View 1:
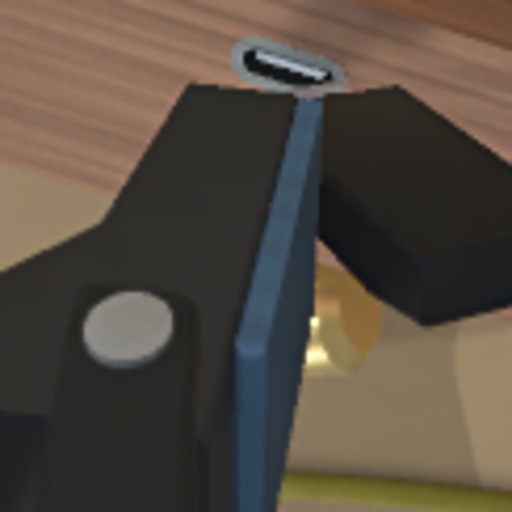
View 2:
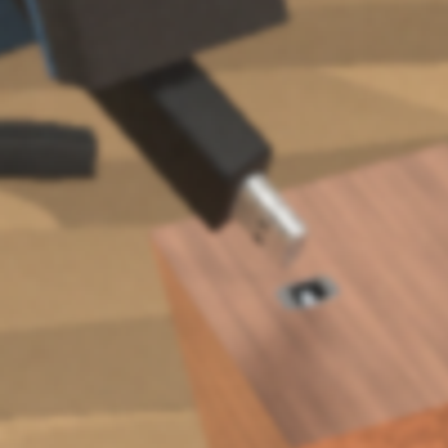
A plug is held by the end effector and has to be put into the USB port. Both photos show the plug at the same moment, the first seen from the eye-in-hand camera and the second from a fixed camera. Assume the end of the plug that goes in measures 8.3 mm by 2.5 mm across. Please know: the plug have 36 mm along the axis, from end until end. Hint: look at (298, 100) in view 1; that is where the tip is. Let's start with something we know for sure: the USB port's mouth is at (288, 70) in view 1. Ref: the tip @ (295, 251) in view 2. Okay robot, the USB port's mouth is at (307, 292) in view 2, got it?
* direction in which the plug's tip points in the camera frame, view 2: [0.65, 0.74, -0.17]
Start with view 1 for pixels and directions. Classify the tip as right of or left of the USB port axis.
right
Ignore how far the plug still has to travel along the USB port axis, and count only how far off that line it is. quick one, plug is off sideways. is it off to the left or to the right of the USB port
to the right
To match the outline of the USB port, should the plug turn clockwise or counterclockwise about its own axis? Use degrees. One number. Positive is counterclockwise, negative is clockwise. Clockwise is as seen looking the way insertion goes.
-14
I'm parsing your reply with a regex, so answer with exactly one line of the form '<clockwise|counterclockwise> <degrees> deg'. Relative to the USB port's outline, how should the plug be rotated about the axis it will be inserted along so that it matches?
clockwise 14 deg
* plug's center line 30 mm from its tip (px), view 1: (456, 237)
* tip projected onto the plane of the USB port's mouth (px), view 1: (304, 76)
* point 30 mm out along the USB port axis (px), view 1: (218, 324)
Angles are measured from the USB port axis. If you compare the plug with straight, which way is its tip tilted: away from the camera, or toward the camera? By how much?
Away from the camera, 25 degrees
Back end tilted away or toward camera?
toward
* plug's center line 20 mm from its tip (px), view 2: (148, 85)
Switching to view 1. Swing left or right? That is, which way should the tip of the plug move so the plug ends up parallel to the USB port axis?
right
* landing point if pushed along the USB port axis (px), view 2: (305, 289)
